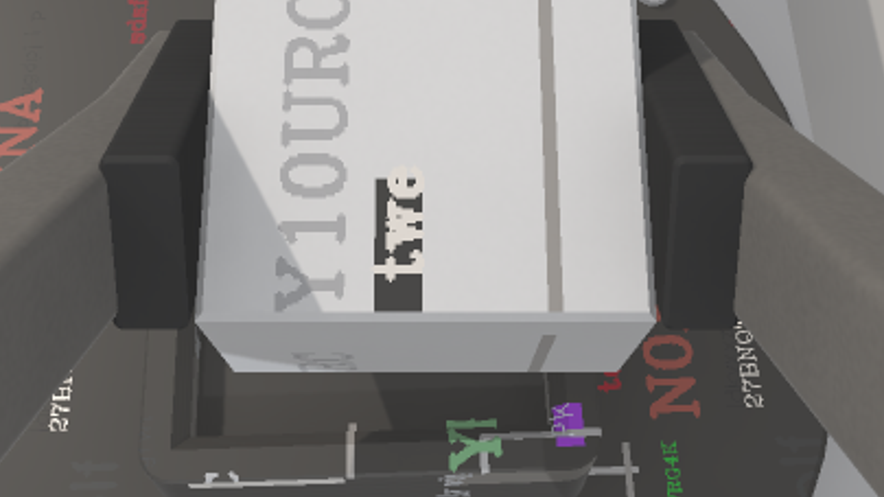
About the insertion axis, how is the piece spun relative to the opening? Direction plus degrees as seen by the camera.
CW 2.0°
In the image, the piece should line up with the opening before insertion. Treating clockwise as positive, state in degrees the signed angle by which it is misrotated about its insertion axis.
+2.0°
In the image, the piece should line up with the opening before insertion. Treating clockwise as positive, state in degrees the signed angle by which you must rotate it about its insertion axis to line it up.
-2.0°
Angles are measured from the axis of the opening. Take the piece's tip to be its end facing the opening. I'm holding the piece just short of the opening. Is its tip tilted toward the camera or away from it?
Away from the camera.
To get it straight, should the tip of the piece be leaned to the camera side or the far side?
Lean it 7.3° to the camera side.
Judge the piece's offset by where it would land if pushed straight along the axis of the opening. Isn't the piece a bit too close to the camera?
No
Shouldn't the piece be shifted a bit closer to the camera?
Yes
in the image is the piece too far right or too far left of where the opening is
too far right
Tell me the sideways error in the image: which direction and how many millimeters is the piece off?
Right, 7.6 mm
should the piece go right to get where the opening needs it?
no
